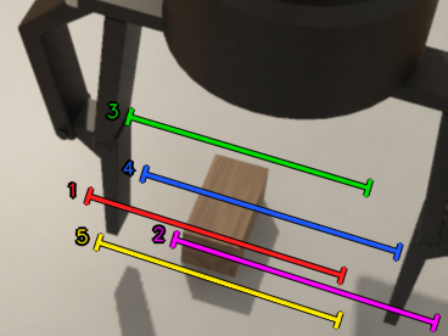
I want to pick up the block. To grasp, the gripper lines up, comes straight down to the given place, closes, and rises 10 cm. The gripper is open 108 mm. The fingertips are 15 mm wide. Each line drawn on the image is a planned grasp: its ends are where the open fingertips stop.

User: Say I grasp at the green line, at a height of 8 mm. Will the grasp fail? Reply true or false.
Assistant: true
